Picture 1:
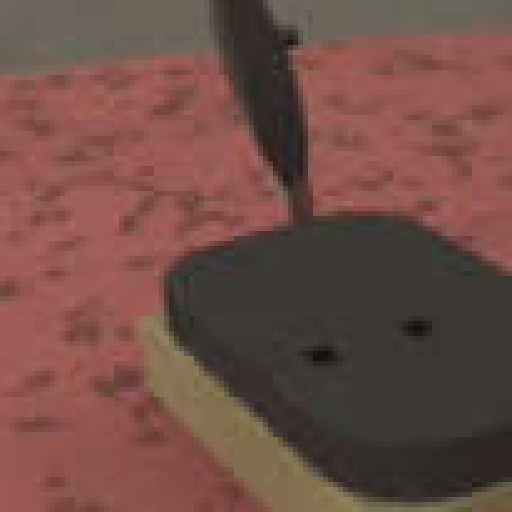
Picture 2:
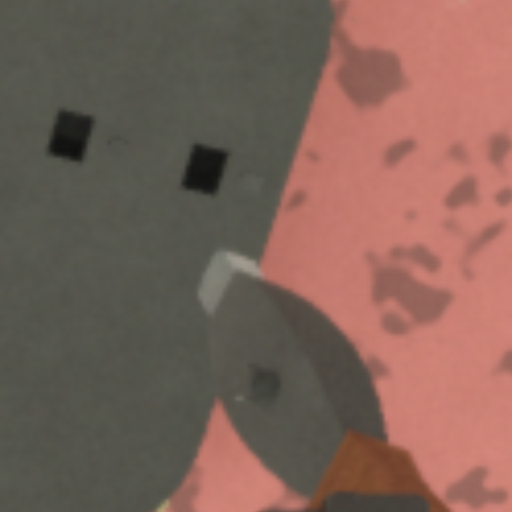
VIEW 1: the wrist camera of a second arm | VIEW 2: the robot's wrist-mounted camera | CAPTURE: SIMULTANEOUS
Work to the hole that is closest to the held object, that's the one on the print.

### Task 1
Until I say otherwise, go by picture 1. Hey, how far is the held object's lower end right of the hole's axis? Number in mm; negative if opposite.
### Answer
-0.8

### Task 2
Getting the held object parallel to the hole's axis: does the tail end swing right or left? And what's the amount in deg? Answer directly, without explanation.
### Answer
right, 9°

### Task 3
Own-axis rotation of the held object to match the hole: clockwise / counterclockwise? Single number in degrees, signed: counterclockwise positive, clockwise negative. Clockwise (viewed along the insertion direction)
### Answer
11

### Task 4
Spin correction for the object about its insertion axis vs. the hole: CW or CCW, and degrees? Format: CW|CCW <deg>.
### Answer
CCW 11

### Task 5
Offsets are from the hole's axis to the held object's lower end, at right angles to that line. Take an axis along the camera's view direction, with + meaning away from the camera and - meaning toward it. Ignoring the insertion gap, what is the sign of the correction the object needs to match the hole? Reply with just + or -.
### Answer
-

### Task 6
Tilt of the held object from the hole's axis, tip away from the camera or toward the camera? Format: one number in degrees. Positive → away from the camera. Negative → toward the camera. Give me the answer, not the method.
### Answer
8
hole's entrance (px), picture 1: (323,356)
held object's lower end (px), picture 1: (301,216)
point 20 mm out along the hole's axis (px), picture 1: (306,199)
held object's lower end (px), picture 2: (219,267)
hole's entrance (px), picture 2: (204,169)
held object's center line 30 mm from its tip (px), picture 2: (346,471)
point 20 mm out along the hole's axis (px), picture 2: (222,266)
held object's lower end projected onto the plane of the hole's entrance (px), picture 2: (204,182)
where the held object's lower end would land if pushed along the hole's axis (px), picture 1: (316,353)
